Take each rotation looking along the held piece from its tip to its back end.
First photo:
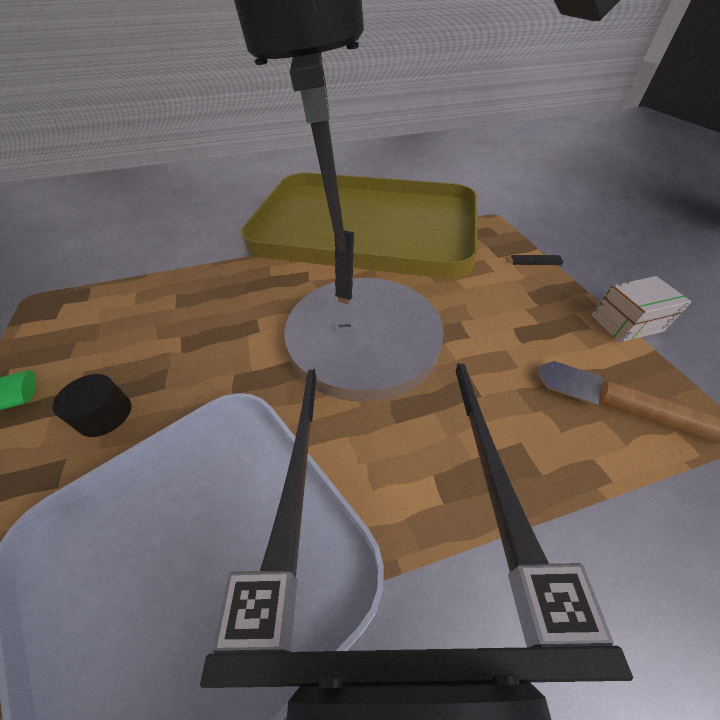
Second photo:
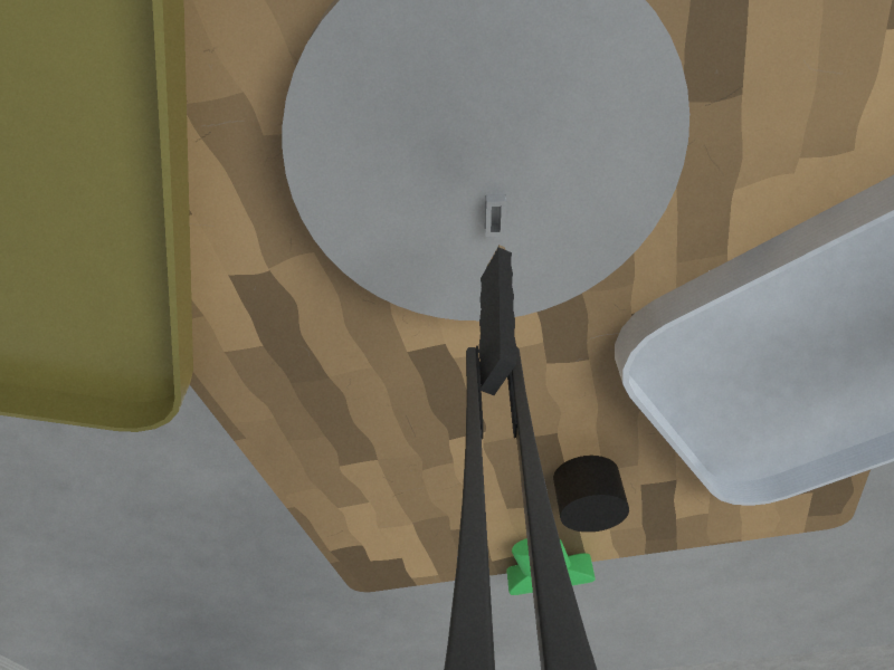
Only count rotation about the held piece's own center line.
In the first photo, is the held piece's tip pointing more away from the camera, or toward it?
away
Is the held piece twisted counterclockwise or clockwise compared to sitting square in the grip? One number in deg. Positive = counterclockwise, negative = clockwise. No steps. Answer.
26
